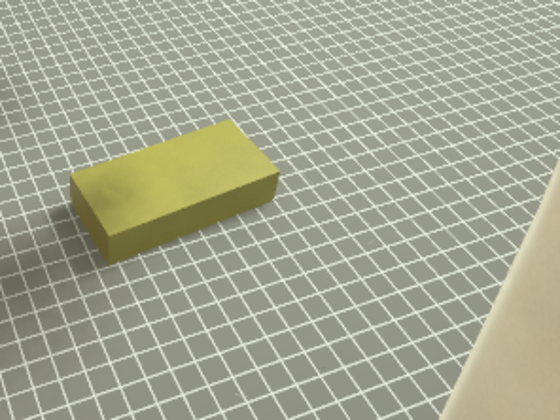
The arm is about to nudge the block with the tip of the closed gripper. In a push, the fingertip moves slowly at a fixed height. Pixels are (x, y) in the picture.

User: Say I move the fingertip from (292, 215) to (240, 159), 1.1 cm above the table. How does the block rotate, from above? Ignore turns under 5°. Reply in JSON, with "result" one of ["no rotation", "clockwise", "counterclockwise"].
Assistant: {"result": "counterclockwise"}
